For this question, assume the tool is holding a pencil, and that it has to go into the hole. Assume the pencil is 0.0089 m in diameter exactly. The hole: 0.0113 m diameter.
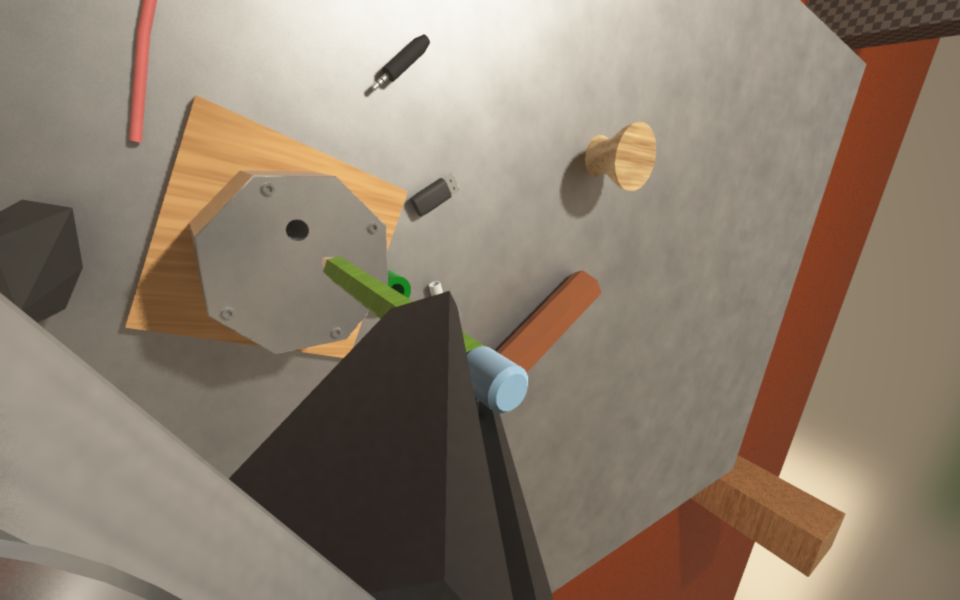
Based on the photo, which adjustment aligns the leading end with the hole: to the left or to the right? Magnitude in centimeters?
0.78 cm right
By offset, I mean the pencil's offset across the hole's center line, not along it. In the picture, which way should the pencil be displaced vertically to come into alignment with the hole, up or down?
Down
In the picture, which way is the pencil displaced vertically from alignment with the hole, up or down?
Up
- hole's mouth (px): (297, 230)
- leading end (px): (322, 258)
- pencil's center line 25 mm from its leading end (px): (344, 274)
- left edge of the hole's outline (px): (285, 231)
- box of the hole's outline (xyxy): [285, 219, 308, 241]
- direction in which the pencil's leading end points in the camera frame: [-0.58, -0.28, 0.77]
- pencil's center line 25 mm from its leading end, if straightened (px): (344, 275)
